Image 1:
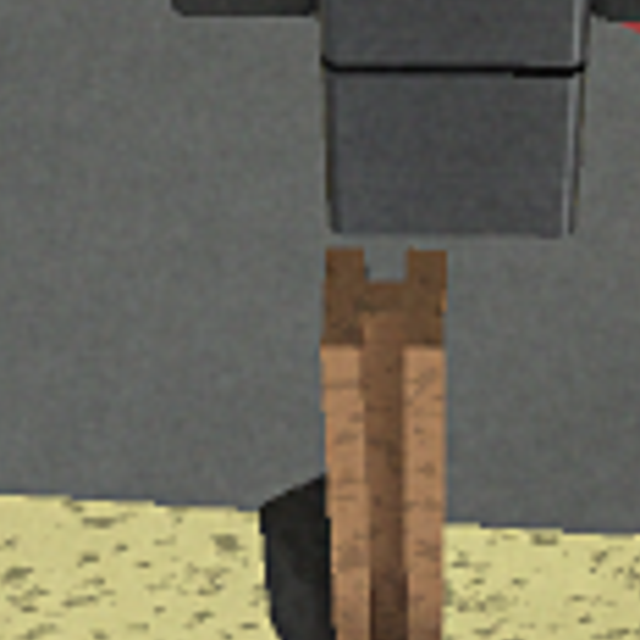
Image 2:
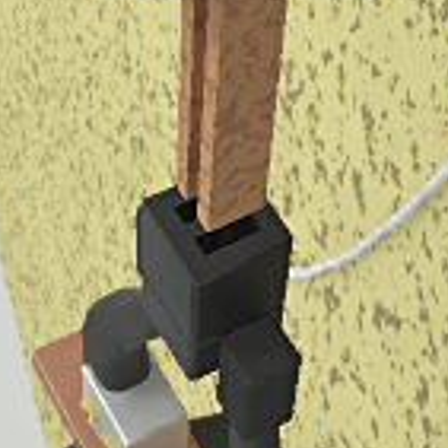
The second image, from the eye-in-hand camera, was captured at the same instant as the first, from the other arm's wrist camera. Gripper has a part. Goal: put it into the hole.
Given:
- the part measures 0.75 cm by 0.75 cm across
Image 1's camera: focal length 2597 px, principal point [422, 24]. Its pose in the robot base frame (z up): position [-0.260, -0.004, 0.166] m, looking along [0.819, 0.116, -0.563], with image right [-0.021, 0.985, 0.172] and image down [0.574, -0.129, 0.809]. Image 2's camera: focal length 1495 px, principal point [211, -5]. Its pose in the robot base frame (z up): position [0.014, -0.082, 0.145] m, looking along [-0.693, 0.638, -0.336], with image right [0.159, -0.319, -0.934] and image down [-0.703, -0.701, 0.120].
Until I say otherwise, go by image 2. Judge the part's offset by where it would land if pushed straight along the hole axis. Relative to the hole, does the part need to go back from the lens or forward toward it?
Back from the lens, 5 mm.
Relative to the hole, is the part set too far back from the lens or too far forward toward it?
Too far forward toward the lens, 5 mm.
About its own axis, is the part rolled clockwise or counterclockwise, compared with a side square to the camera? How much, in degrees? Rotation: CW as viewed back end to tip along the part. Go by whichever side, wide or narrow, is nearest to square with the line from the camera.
counterclockwise, 33 degrees
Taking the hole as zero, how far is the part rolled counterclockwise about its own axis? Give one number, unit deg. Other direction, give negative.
0
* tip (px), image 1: [384, 297]
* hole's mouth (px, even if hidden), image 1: [453, 144]
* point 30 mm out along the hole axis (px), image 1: [449, 432]
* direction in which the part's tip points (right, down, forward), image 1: [0.00, -0.67, -0.74]
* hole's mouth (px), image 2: [217, 218]
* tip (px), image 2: [220, 195]
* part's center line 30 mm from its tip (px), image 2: [232, 19]
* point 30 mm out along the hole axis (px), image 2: [228, 58]
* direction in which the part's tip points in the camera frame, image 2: [-0.04, 0.68, 0.73]
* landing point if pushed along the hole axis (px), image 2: [216, 252]
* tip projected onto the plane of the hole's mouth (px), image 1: [381, 176]
